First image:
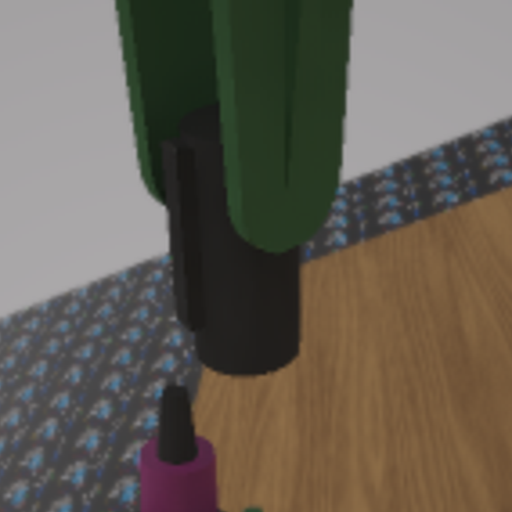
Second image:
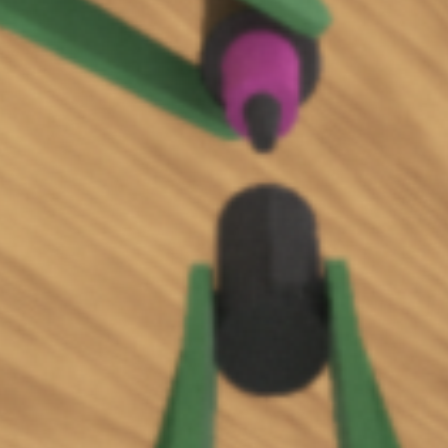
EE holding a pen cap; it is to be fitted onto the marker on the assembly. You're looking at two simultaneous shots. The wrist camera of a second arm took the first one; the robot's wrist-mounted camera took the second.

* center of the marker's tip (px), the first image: (174, 390)
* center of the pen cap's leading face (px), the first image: (247, 350)
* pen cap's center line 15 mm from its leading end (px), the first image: (244, 252)
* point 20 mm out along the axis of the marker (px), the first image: (169, 251)
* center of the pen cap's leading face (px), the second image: (266, 227)
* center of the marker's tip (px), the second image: (263, 142)
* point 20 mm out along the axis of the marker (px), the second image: (266, 215)
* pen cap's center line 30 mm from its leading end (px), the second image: (271, 340)
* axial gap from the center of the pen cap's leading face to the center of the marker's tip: 1 mm
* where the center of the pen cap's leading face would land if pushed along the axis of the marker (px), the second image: (266, 222)
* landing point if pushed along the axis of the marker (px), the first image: (247, 358)
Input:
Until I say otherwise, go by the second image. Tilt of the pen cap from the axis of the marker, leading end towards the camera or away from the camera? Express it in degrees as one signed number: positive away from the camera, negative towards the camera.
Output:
3
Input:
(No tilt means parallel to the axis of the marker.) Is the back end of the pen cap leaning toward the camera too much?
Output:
Yes
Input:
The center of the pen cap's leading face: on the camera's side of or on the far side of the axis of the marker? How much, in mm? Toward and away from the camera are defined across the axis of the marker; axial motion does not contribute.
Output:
far side, 13 mm
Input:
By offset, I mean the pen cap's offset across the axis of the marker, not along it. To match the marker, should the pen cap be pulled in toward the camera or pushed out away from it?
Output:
Pulled in
